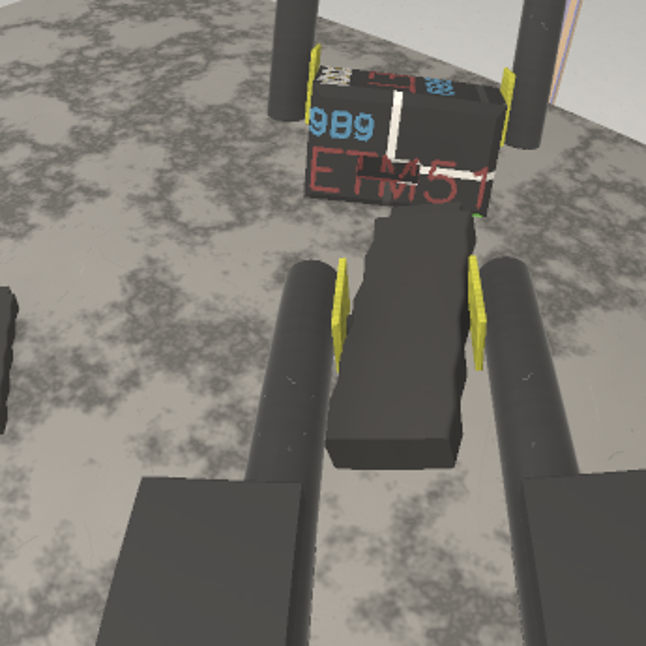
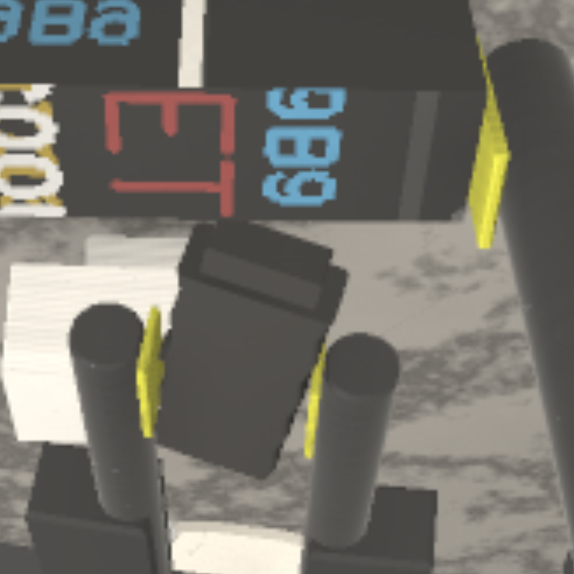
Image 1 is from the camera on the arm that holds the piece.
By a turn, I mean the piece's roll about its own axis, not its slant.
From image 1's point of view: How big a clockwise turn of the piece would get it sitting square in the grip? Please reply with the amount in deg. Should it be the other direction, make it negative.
+10
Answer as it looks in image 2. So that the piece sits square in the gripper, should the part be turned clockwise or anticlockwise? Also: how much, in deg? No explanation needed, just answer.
Anticlockwise, 10°
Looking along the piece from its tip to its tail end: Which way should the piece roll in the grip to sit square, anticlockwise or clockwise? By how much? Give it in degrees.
Anticlockwise, 10°
